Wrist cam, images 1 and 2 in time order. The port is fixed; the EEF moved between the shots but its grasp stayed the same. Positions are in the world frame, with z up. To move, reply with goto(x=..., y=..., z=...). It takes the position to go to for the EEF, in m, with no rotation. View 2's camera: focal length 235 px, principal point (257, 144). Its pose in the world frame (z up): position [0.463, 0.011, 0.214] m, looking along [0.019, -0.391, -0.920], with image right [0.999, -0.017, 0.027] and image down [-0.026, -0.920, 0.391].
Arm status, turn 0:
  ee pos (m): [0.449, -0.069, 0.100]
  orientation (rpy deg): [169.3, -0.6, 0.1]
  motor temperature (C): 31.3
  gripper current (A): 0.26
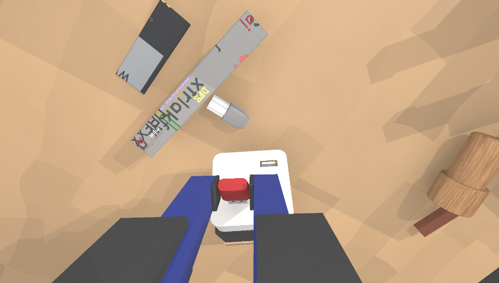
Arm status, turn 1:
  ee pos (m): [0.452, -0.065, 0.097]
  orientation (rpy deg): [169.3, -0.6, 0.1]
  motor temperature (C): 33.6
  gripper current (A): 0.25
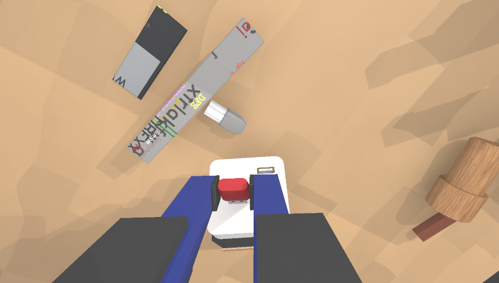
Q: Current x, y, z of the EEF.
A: [0.452, -0.065, 0.097]
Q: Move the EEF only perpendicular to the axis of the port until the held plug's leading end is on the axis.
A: goto(x=0.471, y=-0.052, z=0.081)
